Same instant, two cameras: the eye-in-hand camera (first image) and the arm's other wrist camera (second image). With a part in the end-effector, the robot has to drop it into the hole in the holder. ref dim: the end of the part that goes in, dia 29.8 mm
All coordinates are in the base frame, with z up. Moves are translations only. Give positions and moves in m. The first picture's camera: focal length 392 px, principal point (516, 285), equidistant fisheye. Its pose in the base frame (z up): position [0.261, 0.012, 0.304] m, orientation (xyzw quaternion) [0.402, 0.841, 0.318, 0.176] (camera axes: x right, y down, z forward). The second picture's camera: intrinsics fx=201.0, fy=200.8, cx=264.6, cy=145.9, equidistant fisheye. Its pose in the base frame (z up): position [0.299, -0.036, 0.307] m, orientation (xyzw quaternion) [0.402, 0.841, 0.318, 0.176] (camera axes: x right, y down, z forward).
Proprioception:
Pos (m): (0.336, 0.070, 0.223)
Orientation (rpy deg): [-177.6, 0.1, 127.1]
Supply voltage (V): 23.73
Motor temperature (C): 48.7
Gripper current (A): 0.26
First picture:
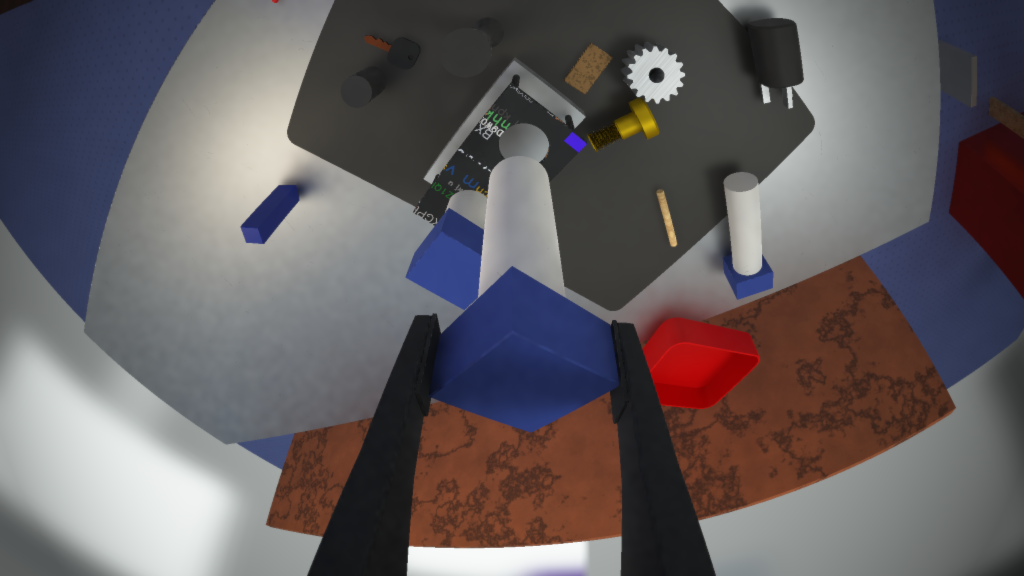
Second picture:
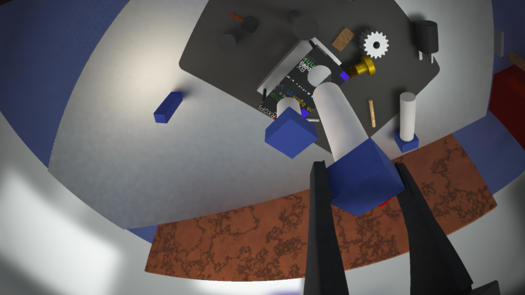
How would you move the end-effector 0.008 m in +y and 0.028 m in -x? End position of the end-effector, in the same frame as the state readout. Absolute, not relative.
(0.308, 0.078, 0.223)
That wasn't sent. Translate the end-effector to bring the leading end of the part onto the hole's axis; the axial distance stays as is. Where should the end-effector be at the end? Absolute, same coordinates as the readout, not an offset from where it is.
(0.334, 0.070, 0.223)
